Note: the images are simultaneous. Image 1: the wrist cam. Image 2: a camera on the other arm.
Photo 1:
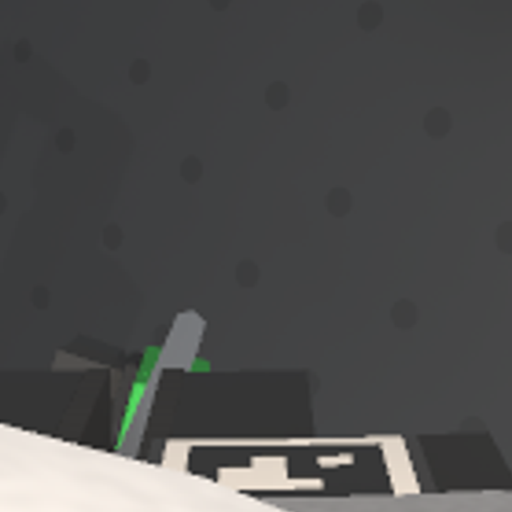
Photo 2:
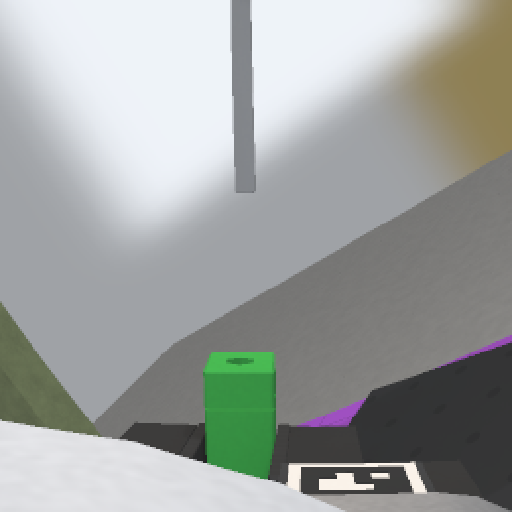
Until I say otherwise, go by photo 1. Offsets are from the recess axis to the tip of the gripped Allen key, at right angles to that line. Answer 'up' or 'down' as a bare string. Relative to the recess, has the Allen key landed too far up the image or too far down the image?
up
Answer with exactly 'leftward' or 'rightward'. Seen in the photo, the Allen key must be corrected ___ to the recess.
leftward
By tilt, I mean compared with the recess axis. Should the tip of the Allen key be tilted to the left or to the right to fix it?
The tip should be tilted to the left.
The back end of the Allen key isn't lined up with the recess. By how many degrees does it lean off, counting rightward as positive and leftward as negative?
-2°
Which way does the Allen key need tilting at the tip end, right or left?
Left
